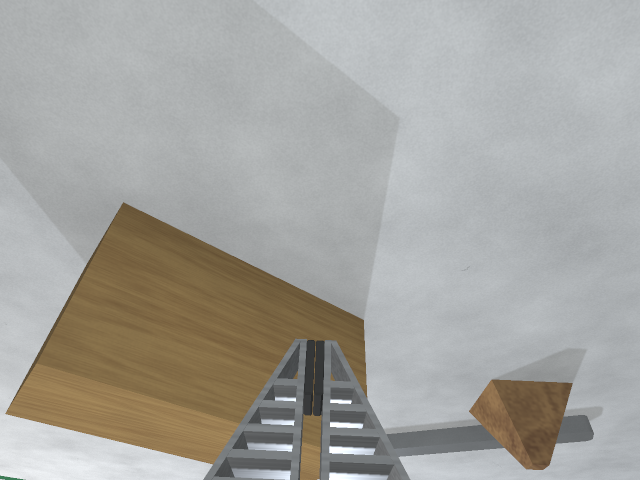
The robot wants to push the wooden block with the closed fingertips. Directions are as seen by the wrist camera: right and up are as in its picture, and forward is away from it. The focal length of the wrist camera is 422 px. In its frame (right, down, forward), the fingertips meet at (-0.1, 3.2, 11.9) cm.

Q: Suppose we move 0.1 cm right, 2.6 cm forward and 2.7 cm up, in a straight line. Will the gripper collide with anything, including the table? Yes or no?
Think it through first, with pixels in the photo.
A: Path of the gripper's tip: (315, 352) to (319, 254)
Height above the table: 5.8 cm to 2.2 cm
Nothing is in the way.
Answer: No

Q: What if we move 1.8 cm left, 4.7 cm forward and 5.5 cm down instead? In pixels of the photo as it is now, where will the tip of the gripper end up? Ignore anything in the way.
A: (271, 461)

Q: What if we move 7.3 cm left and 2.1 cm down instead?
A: (57, 425)

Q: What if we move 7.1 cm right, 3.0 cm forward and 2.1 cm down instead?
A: (516, 388)

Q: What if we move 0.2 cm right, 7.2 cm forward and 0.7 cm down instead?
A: (321, 324)
